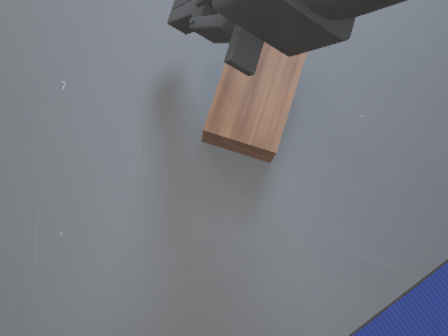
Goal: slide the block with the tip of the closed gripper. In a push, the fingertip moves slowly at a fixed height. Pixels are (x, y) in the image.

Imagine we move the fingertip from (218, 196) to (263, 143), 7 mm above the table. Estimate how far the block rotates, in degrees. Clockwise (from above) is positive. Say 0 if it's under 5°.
-17
